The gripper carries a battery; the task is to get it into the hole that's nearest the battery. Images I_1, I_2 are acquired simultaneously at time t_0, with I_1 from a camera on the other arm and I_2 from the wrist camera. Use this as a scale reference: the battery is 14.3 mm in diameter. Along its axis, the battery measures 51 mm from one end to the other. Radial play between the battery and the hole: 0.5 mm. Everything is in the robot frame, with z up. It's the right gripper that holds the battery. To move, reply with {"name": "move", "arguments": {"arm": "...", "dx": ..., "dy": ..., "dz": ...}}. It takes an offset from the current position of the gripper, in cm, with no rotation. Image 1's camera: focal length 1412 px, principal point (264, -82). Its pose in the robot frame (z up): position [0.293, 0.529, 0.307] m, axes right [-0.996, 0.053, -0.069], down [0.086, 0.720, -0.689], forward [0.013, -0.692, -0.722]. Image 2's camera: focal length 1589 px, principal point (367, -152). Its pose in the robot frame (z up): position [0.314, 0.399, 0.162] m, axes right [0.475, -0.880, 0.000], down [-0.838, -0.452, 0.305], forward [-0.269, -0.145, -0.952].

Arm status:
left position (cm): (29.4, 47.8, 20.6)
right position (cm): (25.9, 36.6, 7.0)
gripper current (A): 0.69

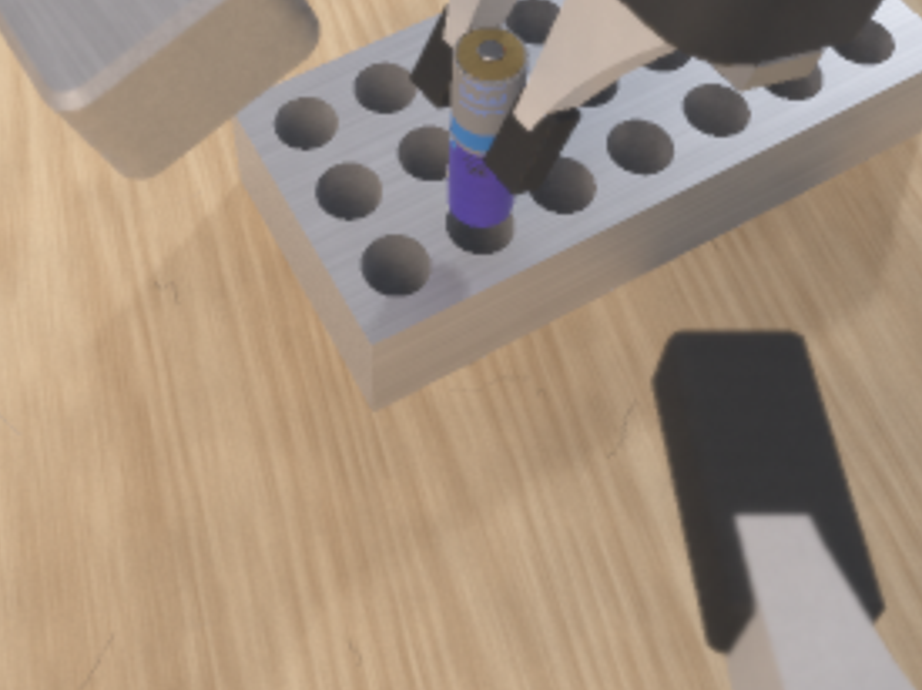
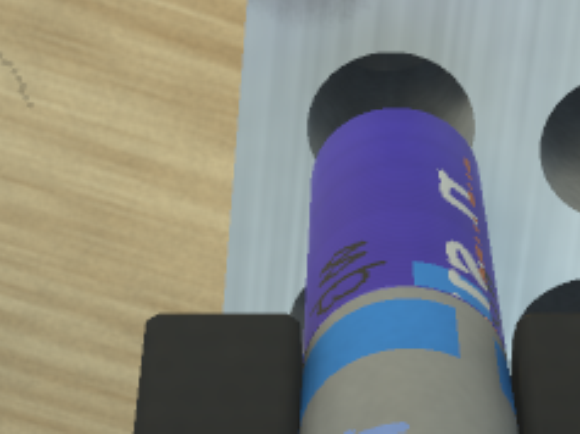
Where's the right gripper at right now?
(25.9, 36.6, 7.0)
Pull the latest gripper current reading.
0.69 A
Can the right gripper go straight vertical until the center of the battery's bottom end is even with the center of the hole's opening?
{"name": "move", "arguments": {"arm": "right", "dx": 0.0, "dy": 0.0, "dz": -1.0}}
